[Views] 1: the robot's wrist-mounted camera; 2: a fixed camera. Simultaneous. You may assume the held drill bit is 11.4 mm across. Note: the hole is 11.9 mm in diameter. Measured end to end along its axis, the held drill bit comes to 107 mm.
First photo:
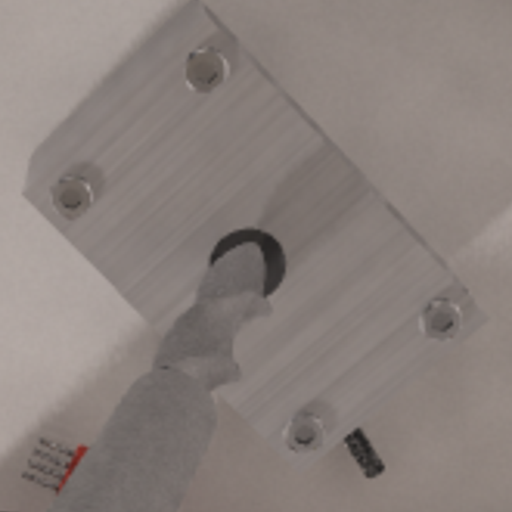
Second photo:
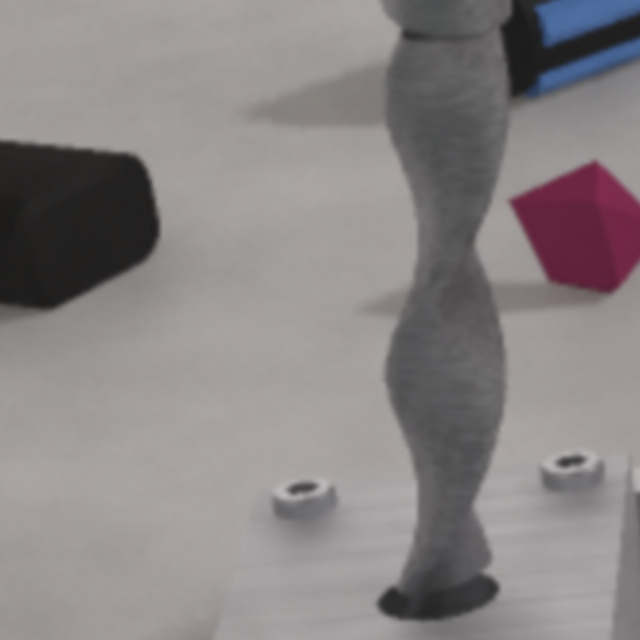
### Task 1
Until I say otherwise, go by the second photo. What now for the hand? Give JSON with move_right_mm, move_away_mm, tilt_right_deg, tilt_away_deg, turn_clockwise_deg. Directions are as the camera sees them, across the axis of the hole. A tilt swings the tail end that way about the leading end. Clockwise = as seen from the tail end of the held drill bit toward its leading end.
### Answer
{"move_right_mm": -1.0, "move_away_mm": -0.7, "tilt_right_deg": -8, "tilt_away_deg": 11, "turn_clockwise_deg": 0}
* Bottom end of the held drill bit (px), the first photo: (248, 276)
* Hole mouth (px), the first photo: (247, 265)
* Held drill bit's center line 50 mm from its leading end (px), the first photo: (186, 385)
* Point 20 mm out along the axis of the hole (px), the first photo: (259, 304)
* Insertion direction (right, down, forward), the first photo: [0.08, -0.34, 0.94]
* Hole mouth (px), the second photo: (438, 595)
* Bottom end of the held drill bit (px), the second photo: (444, 572)
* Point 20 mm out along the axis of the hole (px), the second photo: (405, 404)
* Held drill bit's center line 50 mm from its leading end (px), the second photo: (446, 110)
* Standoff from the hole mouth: 2 mm
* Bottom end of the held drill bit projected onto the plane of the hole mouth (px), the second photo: (447, 591)
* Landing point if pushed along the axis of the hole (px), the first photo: (247, 273)
